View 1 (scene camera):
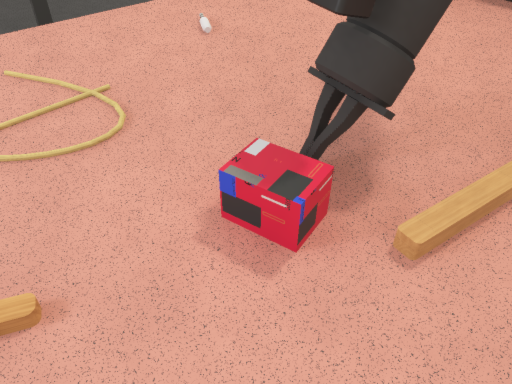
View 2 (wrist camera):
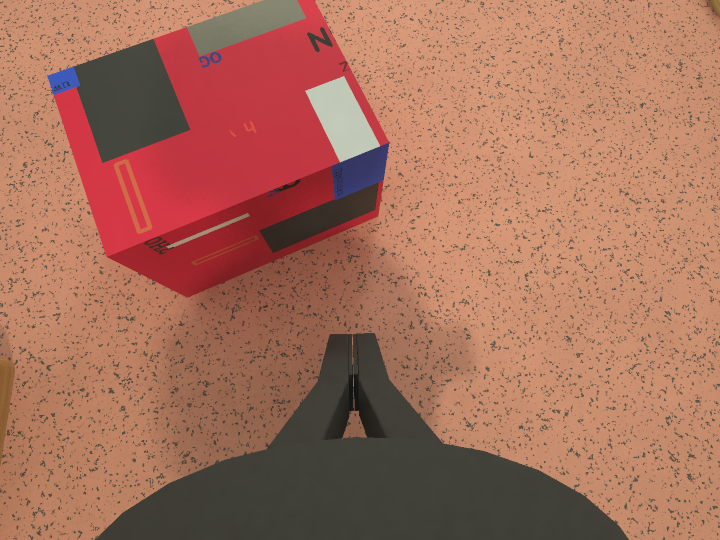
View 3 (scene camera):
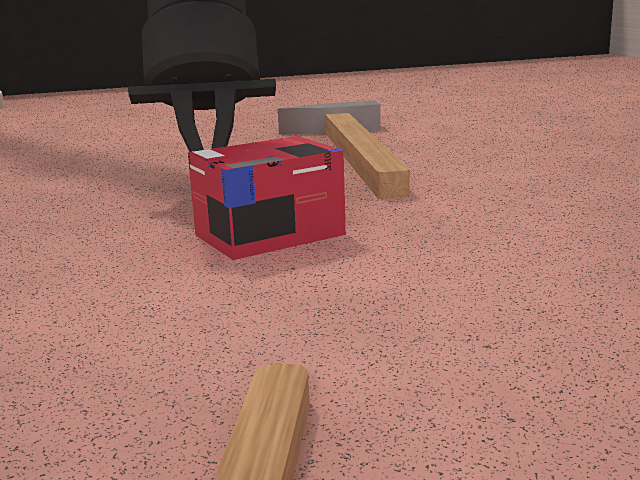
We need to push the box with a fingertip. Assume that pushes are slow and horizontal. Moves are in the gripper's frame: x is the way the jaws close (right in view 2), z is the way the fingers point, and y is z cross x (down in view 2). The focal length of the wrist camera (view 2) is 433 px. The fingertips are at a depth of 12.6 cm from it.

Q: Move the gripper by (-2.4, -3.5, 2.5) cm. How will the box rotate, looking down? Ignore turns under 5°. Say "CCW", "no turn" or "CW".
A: no turn
